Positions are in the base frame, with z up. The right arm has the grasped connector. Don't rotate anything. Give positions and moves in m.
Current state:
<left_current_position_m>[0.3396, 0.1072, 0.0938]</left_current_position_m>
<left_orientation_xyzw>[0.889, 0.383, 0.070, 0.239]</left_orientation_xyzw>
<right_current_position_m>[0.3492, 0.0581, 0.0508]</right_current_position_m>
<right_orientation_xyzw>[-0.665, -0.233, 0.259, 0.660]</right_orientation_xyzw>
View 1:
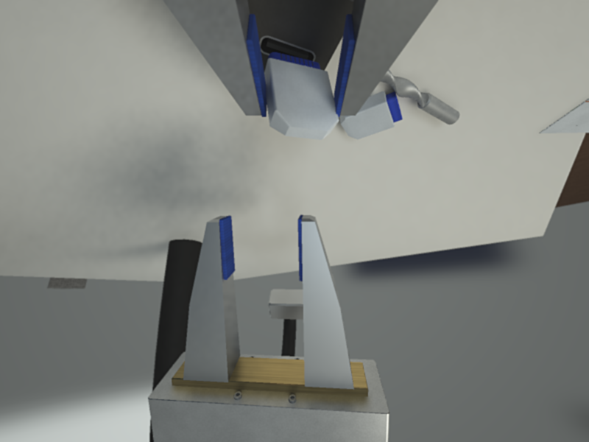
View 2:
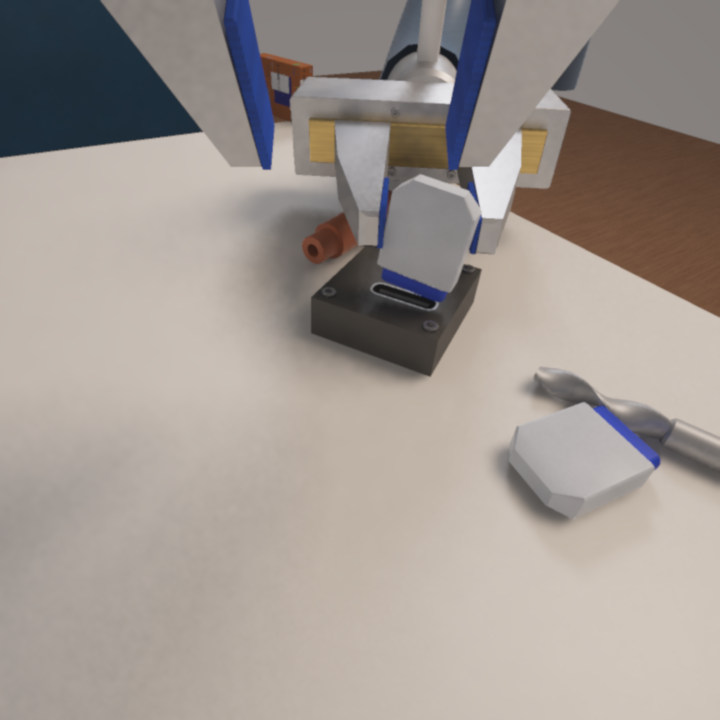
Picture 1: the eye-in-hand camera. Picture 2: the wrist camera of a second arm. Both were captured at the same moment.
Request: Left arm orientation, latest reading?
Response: [0.889, 0.383, 0.070, 0.239]

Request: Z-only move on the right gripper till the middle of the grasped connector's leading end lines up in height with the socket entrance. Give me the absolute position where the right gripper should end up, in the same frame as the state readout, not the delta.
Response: [0.3492, 0.0581, 0.0448]

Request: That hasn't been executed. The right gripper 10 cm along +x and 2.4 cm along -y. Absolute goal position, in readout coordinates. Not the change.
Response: [0.4492, 0.0341, 0.0508]
